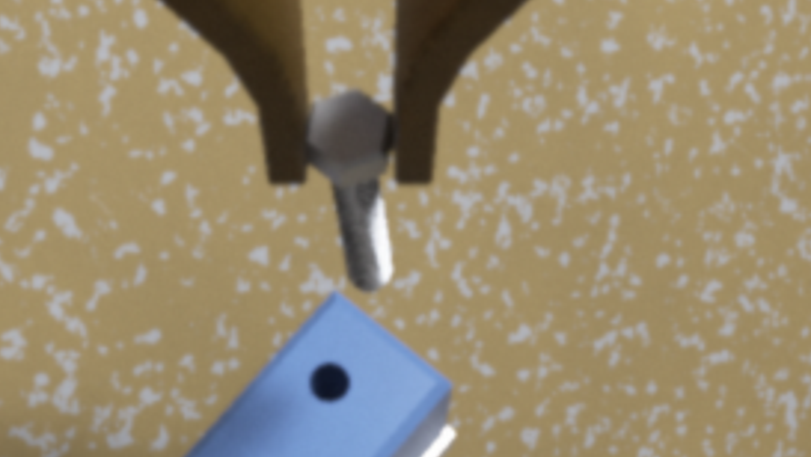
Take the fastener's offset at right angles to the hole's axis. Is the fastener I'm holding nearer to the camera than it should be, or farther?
It's farther than it should be.
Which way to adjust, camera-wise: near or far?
Near.
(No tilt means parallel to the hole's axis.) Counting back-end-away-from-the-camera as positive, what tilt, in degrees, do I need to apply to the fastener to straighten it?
-2 degrees
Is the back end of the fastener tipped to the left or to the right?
left
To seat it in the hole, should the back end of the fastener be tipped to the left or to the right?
right
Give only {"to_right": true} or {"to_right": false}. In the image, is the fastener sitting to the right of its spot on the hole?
{"to_right": true}
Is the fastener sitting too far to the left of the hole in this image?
No
